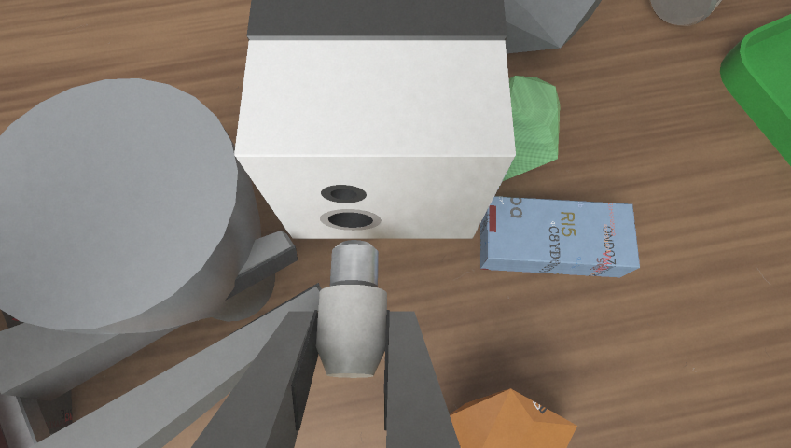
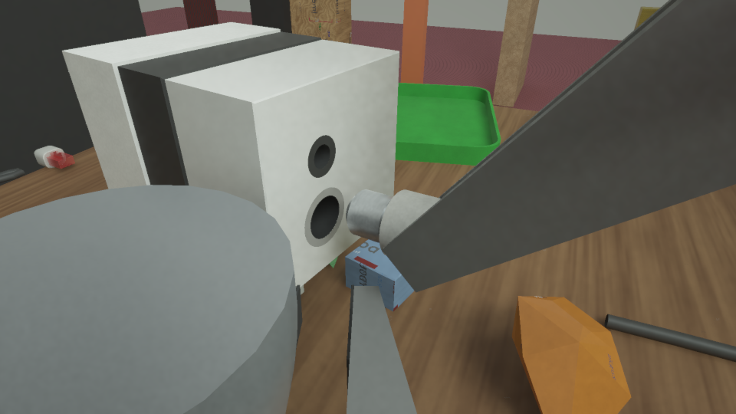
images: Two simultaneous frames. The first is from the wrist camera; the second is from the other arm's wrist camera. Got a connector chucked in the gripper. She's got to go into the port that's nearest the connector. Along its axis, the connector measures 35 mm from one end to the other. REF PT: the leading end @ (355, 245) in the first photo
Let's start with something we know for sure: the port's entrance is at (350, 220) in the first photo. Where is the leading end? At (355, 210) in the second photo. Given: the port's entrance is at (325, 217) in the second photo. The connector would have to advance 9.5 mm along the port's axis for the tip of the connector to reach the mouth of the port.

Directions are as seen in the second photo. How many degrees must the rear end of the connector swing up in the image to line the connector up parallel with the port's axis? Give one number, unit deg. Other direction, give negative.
-3
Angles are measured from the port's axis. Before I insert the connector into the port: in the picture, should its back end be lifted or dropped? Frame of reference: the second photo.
Dropped
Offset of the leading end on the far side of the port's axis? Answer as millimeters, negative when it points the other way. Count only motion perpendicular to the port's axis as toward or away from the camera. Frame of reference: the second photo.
-1.2
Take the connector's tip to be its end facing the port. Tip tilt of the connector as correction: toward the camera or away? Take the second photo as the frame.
As correction, the tip should be tilted 3° toward the camera.
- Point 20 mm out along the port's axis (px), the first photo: (348, 285)
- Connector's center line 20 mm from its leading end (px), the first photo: (352, 315)
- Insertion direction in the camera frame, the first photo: [0.00, -0.95, 0.33]
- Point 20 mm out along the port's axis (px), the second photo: (382, 239)
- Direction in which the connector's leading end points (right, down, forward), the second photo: [-0.82, -0.24, 0.51]
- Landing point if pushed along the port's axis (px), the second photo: (329, 200)
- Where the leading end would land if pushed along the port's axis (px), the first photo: (356, 214)
